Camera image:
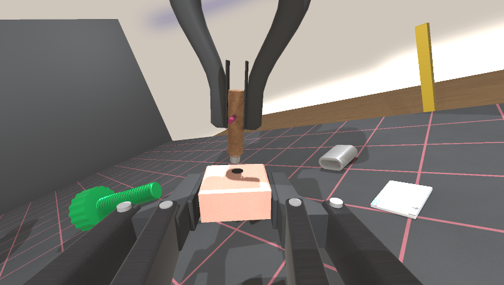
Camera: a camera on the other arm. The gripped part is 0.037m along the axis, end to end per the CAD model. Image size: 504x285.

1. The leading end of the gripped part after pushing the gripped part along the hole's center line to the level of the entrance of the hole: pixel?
[235, 168]
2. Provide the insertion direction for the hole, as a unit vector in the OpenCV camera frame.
[0.01, 0.95, 0.33]
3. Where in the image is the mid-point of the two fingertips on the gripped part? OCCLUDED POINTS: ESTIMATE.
[236, 127]
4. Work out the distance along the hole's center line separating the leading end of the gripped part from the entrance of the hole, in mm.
4 mm
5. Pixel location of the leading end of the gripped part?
[235, 162]
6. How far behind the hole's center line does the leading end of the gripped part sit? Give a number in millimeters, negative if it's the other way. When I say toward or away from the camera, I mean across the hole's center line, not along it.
3
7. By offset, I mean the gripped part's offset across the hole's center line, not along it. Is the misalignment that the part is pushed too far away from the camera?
Yes
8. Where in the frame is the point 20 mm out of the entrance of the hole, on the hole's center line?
[236, 133]
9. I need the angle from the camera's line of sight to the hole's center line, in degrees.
63 degrees
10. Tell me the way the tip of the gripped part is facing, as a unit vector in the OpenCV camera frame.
[-0.05, 0.94, 0.33]
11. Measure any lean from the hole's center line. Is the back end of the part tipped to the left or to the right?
right
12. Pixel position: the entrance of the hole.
[237, 170]
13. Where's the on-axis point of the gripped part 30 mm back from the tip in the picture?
[236, 104]
